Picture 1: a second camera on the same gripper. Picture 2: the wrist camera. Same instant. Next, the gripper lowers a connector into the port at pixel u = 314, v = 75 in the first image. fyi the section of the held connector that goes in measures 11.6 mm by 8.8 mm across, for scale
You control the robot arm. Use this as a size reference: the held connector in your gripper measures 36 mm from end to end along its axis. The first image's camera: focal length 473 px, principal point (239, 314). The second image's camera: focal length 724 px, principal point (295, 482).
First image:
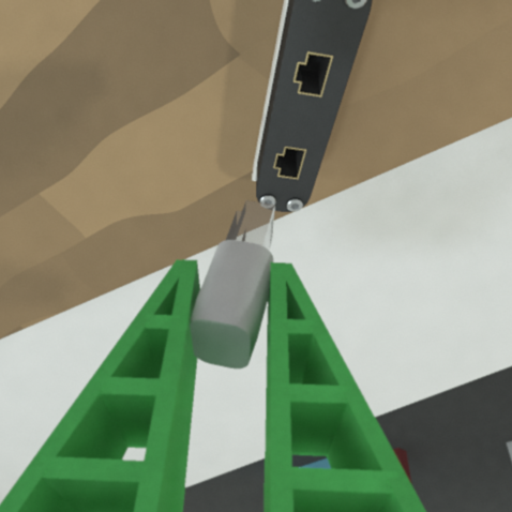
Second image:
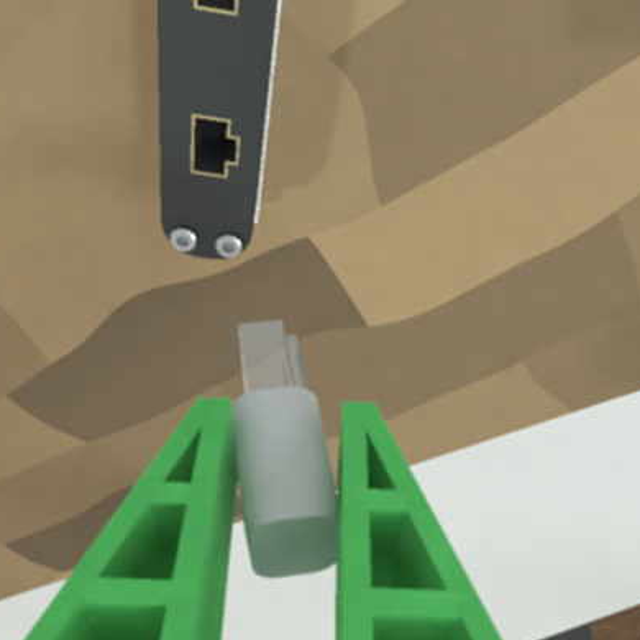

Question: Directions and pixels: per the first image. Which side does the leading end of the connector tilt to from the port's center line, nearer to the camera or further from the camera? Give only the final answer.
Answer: further
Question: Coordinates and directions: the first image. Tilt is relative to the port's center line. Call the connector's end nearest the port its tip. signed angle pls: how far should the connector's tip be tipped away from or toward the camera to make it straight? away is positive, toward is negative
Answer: -2.9°
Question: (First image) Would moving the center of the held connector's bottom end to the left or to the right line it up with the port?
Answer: right
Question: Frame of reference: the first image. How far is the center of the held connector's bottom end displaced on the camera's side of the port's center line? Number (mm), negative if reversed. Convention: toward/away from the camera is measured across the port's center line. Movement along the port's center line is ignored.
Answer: -1
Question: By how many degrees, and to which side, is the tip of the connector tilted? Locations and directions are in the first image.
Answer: 10.7° to the right
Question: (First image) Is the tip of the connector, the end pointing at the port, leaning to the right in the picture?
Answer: Yes
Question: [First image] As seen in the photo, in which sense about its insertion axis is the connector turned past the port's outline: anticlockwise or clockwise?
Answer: anticlockwise
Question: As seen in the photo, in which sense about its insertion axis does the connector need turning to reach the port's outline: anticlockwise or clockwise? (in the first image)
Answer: clockwise
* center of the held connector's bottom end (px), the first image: (259, 221)
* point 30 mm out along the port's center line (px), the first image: (320, 129)
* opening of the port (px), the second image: (210, 147)
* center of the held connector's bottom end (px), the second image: (261, 349)
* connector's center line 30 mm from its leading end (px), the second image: (288, 508)
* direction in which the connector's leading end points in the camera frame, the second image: [-0.15, -0.81, 0.57]
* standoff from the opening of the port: 64 mm
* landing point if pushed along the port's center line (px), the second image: (283, 136)
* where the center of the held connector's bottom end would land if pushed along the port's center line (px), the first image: (263, 82)
